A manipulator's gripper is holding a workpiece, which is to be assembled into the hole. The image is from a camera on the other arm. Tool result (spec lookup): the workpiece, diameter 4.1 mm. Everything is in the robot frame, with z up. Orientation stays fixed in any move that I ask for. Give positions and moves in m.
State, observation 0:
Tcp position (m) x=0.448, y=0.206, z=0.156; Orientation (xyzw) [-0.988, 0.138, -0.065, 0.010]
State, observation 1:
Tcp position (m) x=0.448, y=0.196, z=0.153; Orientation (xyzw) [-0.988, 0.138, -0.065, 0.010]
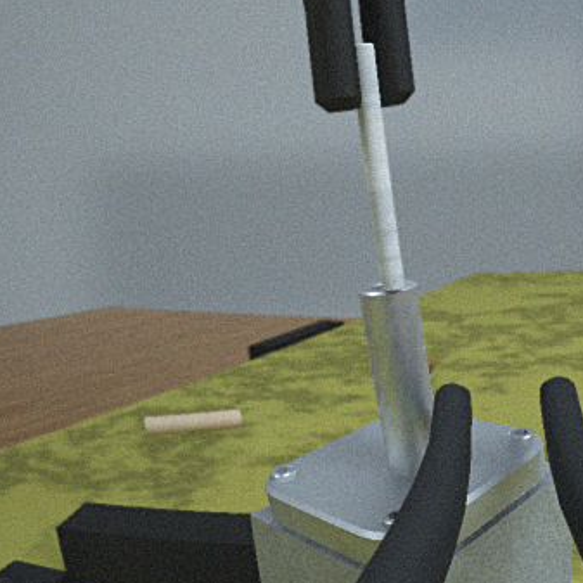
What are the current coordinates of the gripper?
x=0.448, y=0.196, z=0.153
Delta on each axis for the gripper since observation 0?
x=0.000, y=-0.010, z=-0.003
